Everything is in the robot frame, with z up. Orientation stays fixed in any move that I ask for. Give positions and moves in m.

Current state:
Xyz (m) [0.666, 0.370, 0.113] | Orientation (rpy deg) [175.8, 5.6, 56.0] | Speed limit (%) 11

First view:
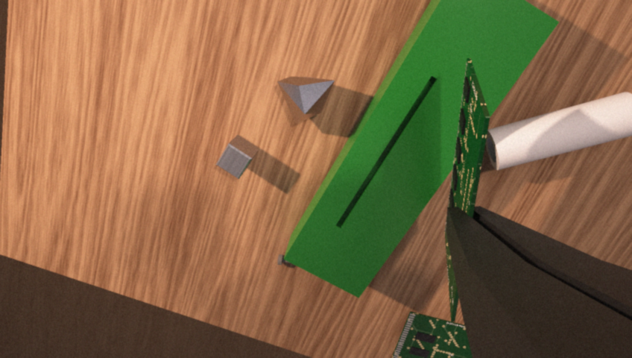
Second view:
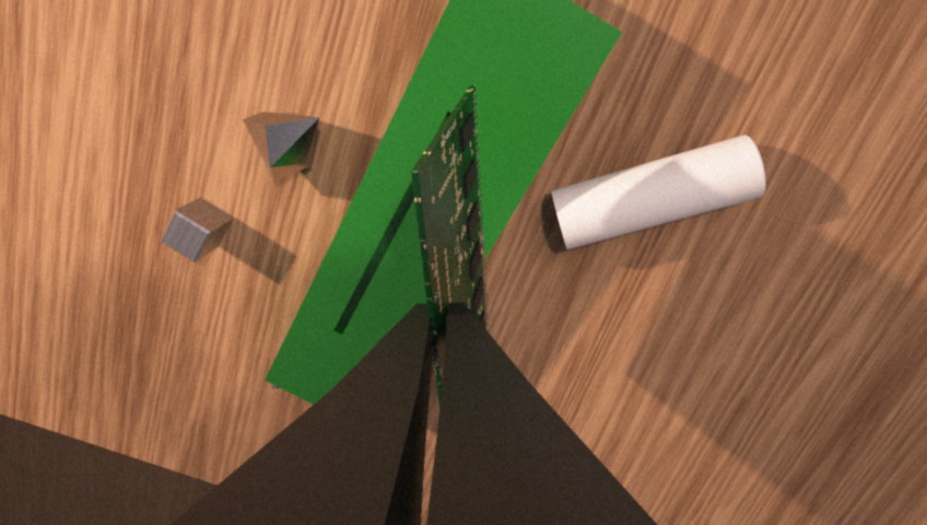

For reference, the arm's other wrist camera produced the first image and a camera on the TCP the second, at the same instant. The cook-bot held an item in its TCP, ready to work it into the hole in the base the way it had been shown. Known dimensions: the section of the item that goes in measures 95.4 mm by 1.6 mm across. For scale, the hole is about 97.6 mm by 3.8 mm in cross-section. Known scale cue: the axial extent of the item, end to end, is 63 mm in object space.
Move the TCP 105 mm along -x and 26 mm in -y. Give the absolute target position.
[0.561, 0.344, 0.113]

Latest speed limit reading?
11%
